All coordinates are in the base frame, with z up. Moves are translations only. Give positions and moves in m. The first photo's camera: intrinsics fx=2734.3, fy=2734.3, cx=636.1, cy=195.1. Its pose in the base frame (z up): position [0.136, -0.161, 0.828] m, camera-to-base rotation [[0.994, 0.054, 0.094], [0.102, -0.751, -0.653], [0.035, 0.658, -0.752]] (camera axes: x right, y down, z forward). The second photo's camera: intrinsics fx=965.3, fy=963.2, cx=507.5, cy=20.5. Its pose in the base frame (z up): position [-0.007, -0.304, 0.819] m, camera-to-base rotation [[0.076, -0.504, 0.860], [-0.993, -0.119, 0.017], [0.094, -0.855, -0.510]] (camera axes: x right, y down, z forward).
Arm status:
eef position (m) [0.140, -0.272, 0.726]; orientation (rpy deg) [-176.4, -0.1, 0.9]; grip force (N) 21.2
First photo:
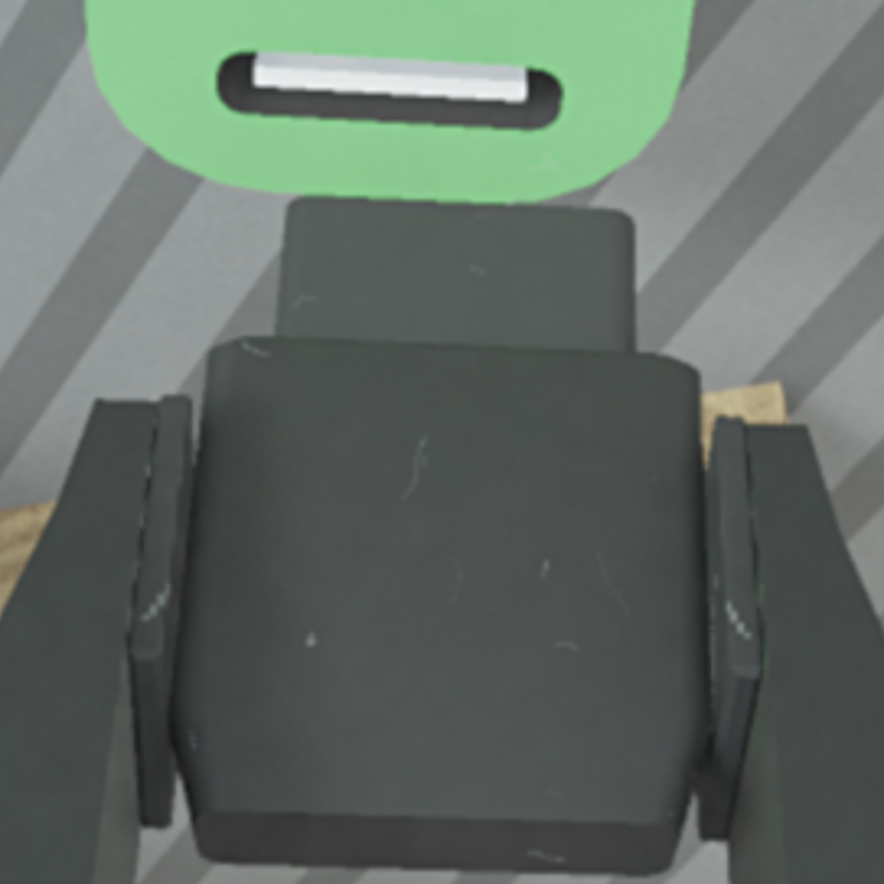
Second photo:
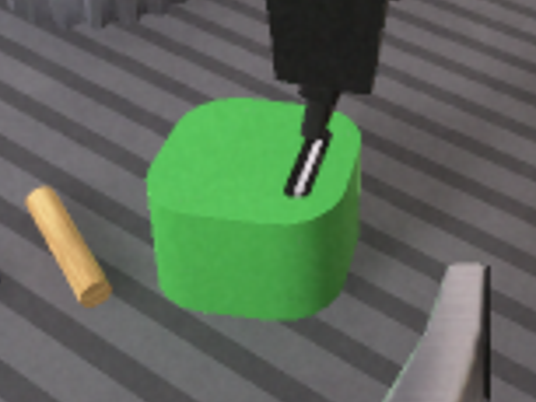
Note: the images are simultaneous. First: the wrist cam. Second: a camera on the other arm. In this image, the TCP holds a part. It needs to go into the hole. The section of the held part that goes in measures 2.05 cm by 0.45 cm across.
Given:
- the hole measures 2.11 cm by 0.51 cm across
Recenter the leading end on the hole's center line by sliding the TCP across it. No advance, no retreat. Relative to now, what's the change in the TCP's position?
[-0.005, 0.002, 0.000]
